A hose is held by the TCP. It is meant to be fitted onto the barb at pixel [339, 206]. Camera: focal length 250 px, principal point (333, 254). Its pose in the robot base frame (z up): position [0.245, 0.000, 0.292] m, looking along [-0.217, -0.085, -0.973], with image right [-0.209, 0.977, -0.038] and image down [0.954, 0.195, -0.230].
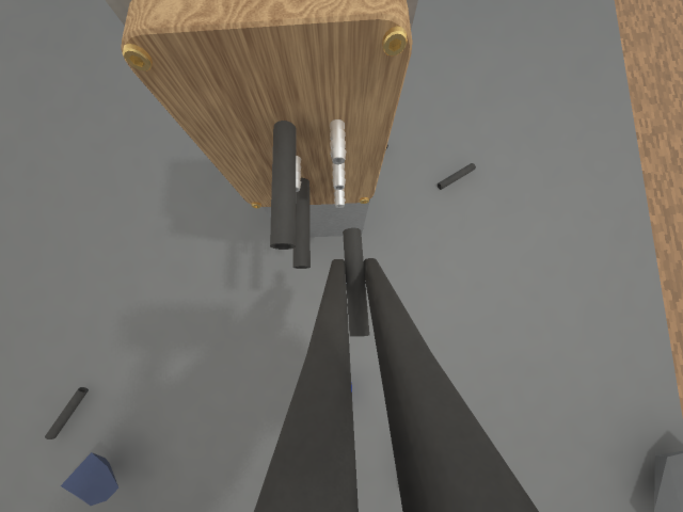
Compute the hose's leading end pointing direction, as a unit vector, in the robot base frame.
[-0.97, -0.26, 0.00]
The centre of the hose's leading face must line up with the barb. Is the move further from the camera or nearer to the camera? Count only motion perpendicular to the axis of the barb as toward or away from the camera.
Further
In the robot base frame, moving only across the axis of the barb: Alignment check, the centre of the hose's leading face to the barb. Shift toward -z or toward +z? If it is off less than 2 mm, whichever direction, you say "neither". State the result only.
-z
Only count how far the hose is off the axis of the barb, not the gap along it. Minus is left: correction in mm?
-5.2 mm
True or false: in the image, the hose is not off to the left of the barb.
True
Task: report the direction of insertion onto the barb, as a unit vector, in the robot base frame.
[-0.97, -0.24, 0.00]
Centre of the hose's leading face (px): (351, 230)
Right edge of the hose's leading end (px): (360, 230)
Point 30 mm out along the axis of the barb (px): (342, 264)
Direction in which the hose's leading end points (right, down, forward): [-0.05, -0.97, 0.24]
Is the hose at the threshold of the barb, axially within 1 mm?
No
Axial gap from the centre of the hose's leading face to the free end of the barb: 16.3 mm
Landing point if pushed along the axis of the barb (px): (350, 197)
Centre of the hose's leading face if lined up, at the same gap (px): (341, 237)
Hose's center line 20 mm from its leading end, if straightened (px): (353, 274)
